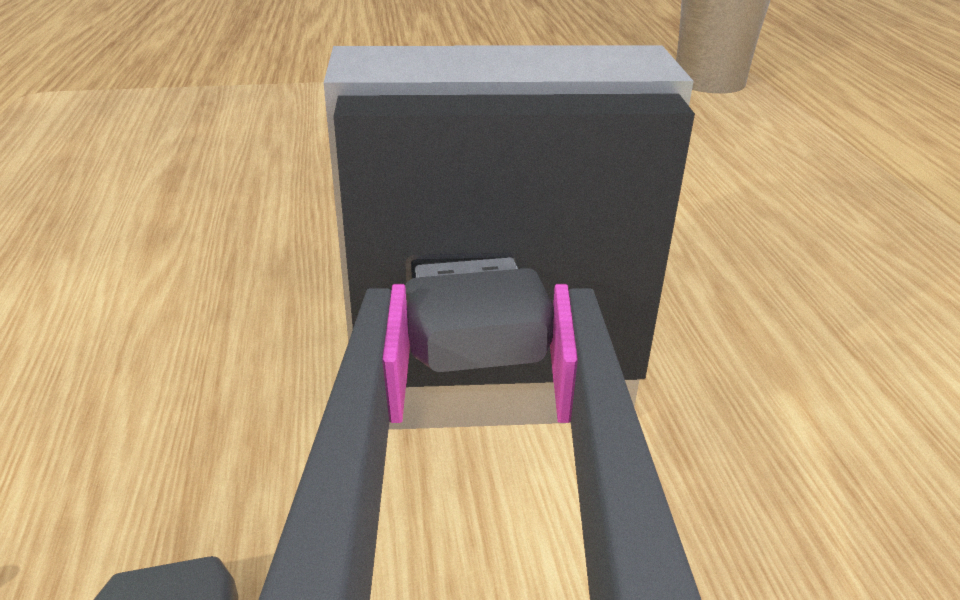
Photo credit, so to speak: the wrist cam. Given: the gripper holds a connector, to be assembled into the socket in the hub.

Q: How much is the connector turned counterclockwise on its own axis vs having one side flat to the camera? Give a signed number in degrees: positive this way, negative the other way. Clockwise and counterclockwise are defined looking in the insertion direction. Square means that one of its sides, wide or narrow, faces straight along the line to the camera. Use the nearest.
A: -14.5
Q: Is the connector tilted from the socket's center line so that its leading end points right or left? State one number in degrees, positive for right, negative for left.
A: -5.5
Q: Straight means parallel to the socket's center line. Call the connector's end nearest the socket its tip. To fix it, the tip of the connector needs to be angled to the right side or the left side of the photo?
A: It needs to be angled to the right side.
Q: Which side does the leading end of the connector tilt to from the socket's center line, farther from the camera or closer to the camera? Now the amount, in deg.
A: 5.0° farther
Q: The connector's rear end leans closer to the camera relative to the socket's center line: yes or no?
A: Yes
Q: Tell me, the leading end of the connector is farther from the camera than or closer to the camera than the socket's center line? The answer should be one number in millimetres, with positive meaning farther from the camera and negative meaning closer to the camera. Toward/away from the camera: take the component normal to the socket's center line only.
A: -1
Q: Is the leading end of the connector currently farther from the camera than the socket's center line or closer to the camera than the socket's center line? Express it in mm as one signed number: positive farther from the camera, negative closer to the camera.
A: -1
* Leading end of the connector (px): (465, 274)
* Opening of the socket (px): (460, 271)
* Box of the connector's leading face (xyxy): [415, 256, 513, 292]
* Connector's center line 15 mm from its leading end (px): (475, 308)
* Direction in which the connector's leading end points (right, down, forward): [-0.16, -0.48, 0.86]
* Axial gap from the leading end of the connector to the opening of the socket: 2 mm
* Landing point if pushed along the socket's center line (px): (464, 269)
